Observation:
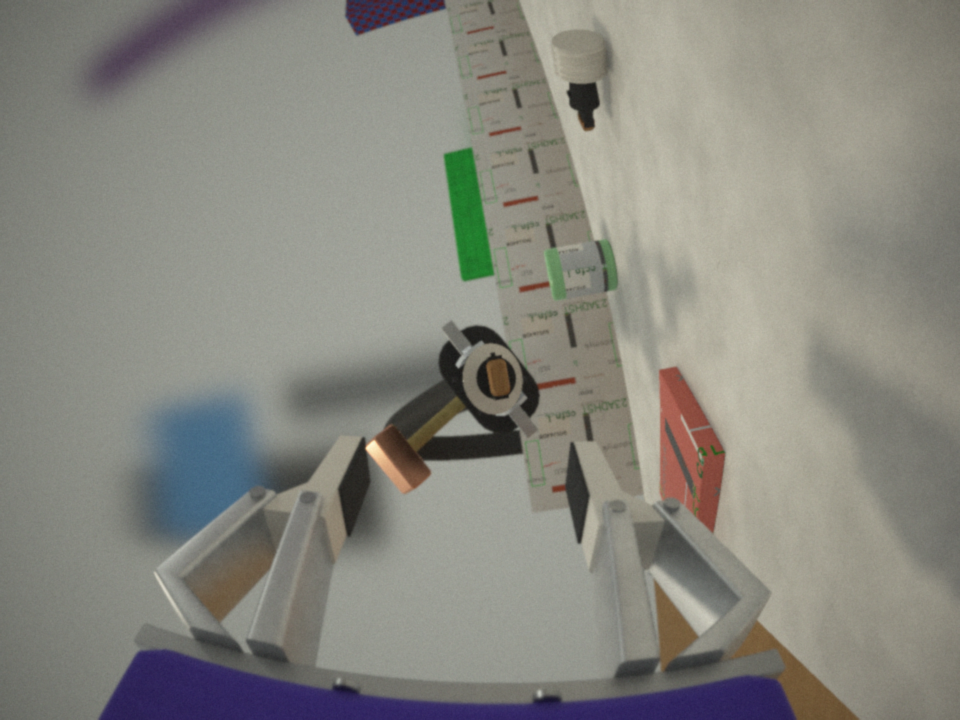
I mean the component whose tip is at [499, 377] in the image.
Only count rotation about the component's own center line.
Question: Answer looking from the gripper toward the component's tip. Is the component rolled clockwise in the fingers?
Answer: no
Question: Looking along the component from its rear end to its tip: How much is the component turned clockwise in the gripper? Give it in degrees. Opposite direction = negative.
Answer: -29
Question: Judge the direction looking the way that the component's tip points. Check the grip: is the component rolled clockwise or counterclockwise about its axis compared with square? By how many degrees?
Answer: counterclockwise, 29°
